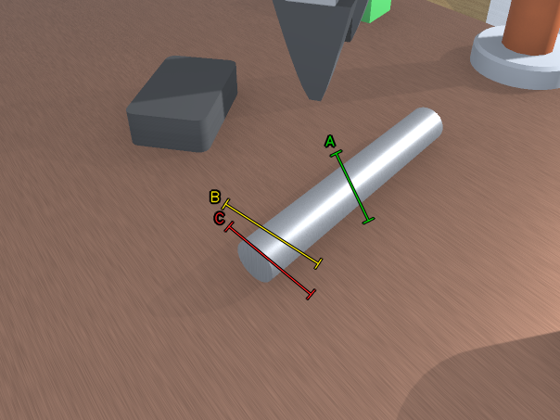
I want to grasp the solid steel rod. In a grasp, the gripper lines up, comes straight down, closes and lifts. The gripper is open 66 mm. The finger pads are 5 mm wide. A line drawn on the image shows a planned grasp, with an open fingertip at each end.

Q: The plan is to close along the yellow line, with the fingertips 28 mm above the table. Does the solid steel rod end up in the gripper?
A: No.
